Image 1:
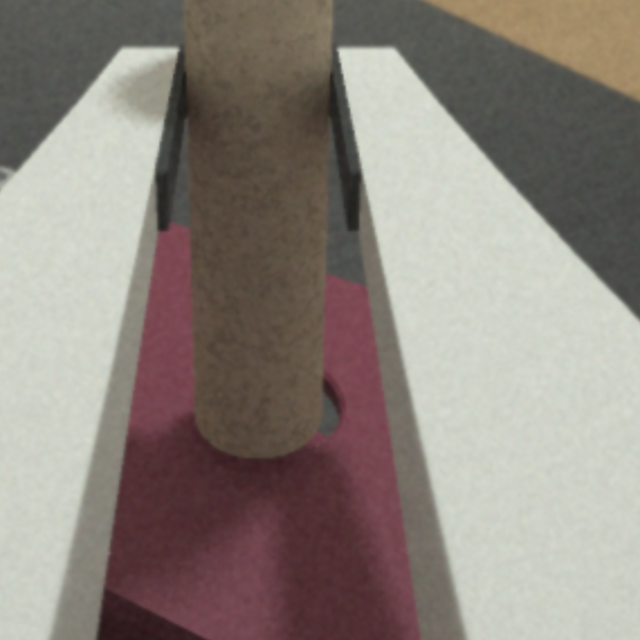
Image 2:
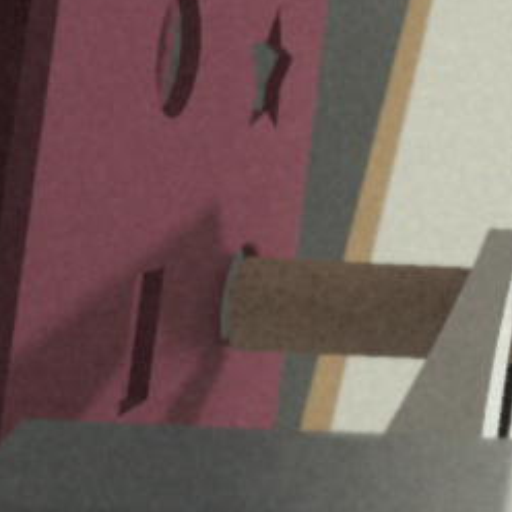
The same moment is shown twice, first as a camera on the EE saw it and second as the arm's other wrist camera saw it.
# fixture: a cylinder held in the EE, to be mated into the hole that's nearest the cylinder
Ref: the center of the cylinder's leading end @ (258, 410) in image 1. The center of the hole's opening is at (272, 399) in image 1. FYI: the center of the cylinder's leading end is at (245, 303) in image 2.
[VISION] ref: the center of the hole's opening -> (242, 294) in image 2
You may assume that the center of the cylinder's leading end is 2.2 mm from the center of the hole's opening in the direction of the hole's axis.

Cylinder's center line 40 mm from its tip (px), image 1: (258, 79)
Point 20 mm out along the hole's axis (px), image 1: (285, 250)
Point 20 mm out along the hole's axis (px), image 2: (370, 307)
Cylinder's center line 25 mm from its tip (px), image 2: (410, 311)
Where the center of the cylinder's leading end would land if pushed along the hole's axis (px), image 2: (230, 302)
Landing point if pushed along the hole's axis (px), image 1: (256, 427)
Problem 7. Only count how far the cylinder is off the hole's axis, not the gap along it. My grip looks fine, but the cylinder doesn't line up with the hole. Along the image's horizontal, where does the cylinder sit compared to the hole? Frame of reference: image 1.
To the left of it.
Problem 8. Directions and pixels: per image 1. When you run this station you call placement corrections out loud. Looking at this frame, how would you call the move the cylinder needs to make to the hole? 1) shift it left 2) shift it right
2
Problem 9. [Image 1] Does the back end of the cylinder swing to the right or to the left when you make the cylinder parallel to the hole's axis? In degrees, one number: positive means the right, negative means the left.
4
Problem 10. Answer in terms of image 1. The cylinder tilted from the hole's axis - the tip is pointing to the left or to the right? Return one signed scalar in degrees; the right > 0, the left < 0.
4
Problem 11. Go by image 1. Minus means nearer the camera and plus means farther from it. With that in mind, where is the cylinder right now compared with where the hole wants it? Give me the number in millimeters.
-4.7 mm
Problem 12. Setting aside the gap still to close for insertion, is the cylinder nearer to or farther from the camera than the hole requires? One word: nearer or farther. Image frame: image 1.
nearer
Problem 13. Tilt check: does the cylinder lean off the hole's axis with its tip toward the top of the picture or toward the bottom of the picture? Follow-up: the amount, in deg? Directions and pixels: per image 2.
Down, 3°
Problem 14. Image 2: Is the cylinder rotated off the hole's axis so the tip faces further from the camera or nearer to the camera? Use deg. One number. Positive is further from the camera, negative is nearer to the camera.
3
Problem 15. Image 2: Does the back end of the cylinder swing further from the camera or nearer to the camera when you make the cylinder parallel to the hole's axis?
Further
